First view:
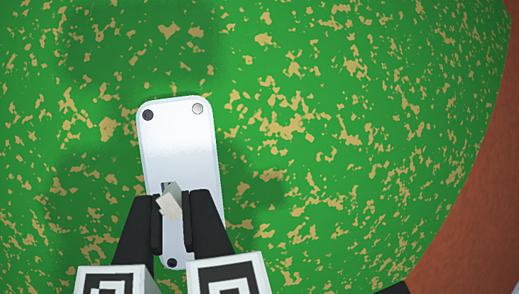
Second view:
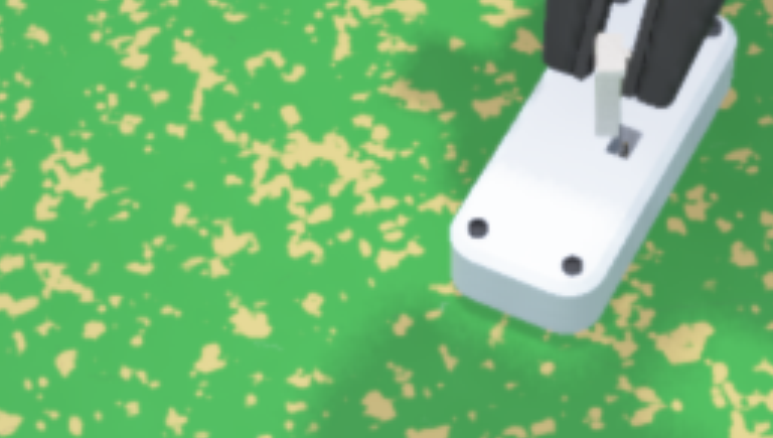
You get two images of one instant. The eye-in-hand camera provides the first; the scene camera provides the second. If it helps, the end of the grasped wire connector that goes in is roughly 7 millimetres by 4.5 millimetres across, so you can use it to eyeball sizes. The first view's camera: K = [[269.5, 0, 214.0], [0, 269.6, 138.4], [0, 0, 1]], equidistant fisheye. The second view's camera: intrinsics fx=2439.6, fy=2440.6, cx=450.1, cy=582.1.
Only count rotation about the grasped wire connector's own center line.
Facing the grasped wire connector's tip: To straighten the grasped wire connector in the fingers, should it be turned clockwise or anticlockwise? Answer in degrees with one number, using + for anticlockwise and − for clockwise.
26
